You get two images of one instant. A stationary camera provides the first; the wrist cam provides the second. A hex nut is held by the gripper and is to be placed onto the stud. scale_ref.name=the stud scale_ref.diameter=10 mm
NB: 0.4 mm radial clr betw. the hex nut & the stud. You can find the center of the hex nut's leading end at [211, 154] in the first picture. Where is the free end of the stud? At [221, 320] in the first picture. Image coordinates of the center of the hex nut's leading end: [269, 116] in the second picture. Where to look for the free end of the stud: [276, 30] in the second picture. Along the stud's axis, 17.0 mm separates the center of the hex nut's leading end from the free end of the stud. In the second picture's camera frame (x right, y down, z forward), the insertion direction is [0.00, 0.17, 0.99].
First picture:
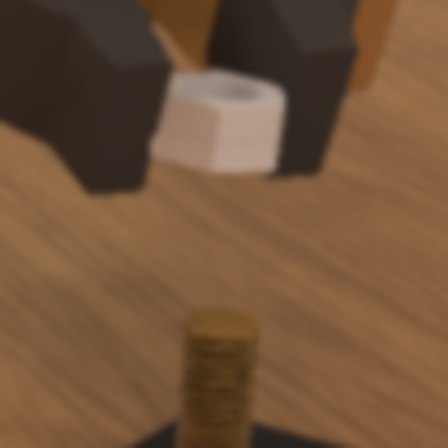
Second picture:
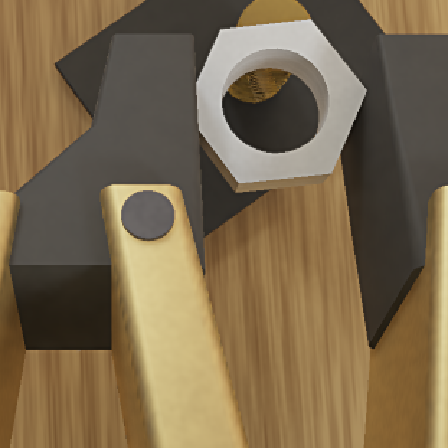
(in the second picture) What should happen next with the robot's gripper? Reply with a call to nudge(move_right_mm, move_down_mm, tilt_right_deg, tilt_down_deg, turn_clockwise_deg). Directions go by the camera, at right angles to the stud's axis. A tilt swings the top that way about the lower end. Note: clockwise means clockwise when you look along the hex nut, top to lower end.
nudge(3.8, -14.3, 4, 0, 0)
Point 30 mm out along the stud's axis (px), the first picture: [238, 87]
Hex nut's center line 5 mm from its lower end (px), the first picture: [217, 116]
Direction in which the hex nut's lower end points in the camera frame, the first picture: [-0.10, 0.87, 0.49]
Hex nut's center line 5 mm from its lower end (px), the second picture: [272, 107]
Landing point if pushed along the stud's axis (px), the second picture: [248, 140]
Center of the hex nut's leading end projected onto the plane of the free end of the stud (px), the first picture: [203, 280]

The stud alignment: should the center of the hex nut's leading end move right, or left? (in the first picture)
Right

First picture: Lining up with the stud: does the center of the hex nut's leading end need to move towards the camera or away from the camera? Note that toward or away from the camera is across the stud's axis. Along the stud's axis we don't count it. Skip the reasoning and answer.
Towards

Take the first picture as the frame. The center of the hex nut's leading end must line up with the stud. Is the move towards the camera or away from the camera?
Towards
